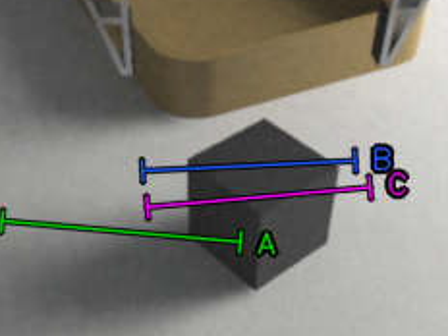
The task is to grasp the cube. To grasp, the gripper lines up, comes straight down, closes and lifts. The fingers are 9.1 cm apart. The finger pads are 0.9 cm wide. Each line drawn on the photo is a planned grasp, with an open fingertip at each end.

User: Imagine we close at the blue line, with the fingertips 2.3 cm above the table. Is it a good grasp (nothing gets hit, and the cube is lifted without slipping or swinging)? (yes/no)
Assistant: no
